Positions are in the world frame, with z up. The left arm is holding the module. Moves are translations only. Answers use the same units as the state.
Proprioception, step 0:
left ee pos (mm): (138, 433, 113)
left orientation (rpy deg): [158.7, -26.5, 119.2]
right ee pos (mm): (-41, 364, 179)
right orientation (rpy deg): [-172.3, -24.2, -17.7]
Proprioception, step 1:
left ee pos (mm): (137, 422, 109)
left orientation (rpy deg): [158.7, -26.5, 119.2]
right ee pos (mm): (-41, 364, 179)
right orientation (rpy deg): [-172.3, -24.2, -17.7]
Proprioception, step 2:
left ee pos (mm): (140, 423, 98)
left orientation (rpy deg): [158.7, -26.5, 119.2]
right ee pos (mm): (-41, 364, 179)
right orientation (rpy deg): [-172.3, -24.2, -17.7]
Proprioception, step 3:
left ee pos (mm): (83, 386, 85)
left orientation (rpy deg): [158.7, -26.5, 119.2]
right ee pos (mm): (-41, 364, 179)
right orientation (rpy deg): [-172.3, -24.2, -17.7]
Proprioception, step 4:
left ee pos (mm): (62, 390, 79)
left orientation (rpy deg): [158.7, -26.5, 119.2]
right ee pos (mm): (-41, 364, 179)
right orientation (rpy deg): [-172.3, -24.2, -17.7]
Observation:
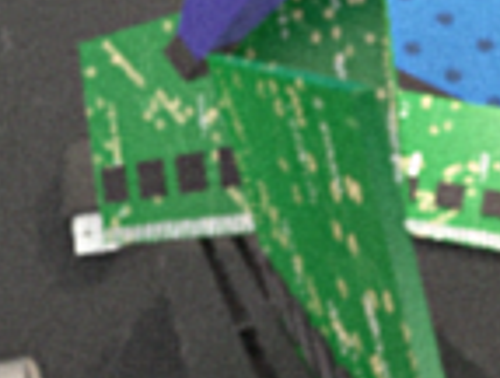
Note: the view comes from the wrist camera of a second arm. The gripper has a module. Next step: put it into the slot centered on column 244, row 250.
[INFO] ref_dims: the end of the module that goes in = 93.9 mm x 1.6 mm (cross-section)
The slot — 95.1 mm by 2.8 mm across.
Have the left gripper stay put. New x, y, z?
(62, 390, 79)
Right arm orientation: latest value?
[-172.3, -24.2, -17.7]
